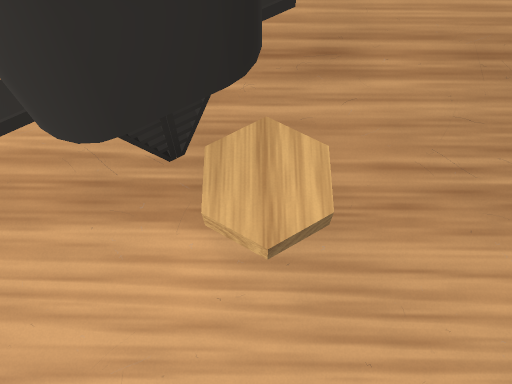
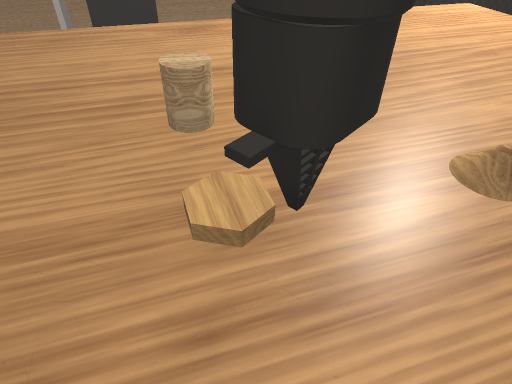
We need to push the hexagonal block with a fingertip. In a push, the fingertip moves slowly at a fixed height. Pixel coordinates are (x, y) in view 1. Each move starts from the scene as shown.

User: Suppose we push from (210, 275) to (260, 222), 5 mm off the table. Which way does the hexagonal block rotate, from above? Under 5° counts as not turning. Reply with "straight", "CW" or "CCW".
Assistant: CCW

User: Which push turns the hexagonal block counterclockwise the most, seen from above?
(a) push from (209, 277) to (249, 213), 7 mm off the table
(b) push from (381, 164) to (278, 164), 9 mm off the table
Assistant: (b)

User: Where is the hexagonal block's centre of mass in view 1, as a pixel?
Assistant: (266, 185)

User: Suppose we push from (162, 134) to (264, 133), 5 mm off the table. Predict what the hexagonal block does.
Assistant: It slides, and turns clockwise by about 15° (seen from above).

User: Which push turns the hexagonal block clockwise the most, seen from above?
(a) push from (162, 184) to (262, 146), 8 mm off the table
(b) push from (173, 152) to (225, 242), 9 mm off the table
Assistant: (a)

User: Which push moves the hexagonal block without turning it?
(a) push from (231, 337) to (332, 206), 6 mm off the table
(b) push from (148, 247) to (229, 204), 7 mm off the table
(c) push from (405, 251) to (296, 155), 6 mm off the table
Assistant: (b)
